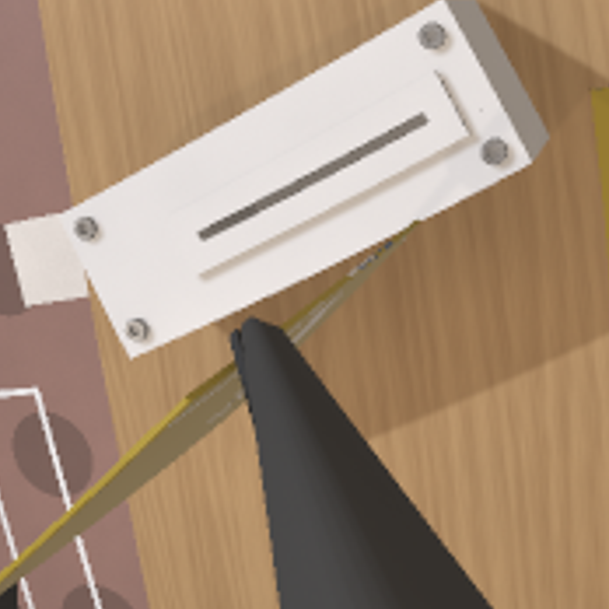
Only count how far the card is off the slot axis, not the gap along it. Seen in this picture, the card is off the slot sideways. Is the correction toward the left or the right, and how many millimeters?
Toward the left, 12.1 mm
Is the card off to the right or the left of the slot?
It's off to the right.
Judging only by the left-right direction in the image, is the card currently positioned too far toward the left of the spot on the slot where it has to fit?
No
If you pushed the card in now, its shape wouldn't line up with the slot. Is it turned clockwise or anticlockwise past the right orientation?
It's turned anticlockwise past it.
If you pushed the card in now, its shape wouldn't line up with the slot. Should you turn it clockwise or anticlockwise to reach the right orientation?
Turn it clockwise.
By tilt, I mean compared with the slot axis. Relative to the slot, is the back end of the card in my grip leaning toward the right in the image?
No
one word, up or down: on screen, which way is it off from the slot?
down
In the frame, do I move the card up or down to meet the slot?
up
